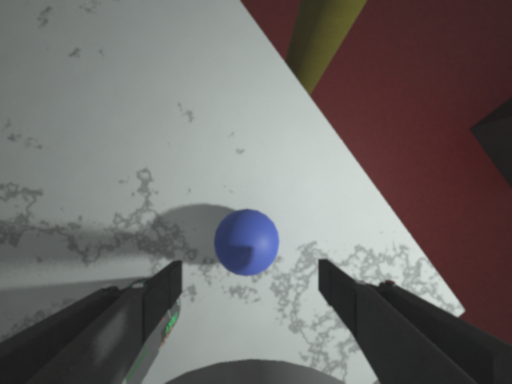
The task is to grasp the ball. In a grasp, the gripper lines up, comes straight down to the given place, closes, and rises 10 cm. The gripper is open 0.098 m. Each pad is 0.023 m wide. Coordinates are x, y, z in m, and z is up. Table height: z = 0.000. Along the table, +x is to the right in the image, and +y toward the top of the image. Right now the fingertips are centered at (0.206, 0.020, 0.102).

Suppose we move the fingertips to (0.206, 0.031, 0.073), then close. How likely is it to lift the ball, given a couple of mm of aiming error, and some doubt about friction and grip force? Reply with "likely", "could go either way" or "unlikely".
unlikely

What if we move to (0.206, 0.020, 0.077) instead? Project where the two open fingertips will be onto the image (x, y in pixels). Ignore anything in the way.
(193, 263) and (308, 262)

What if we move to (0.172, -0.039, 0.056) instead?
(163, 318) and (266, 316)

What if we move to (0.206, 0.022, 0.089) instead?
(188, 266) and (312, 264)

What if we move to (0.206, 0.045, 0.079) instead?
(192, 234) and (308, 233)

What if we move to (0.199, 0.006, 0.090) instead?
(178, 287) and (303, 285)

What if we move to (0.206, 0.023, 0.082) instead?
(191, 262) and (309, 260)

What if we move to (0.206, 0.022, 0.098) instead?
(184, 271) and (315, 269)
